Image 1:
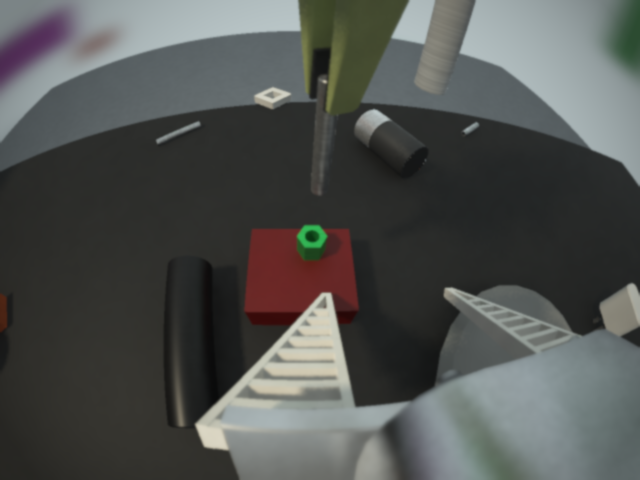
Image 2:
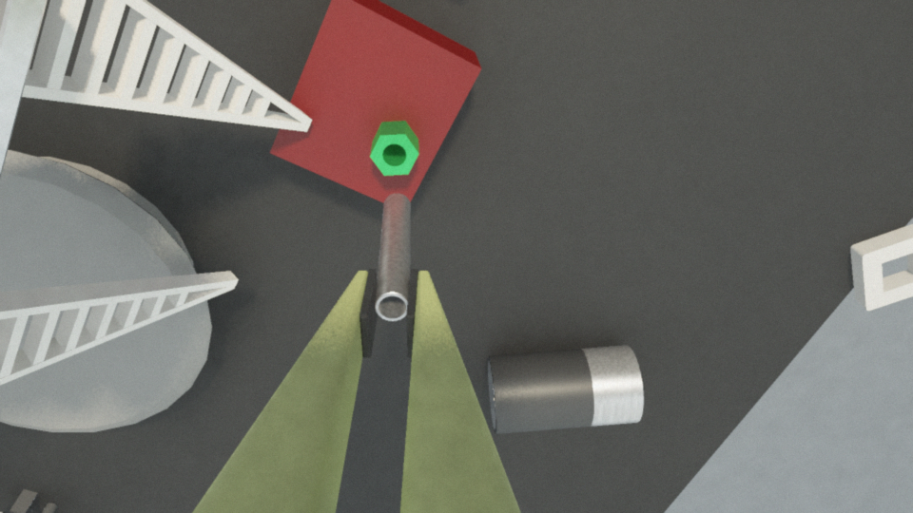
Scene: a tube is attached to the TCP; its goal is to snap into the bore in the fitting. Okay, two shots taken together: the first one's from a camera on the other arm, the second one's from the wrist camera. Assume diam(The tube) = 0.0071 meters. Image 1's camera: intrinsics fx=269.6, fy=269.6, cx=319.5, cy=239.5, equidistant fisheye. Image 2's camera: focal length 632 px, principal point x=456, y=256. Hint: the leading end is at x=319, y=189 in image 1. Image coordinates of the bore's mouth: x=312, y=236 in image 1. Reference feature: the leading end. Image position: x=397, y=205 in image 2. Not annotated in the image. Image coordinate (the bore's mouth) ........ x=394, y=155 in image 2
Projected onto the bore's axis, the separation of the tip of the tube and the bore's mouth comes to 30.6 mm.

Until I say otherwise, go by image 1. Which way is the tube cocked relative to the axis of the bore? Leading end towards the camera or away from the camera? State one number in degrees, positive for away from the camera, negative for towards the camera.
0

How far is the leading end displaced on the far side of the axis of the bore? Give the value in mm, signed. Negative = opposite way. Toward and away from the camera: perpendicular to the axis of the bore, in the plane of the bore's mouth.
2.5

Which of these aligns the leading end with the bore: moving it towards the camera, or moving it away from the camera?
towards

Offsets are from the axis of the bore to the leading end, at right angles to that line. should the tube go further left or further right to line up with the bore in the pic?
further left
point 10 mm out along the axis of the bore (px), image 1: x=313, y=224
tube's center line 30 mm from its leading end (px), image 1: x=325, y=127
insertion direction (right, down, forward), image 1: [-0.07, 0.55, 0.83]
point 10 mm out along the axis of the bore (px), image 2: x=393, y=167
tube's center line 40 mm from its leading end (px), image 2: x=393, y=286
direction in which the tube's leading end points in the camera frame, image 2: [-0.06, -0.50, 0.86]
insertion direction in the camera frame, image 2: [-0.06, -0.50, 0.86]
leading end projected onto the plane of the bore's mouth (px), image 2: x=399, y=162
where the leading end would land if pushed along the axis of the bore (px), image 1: x=315, y=232
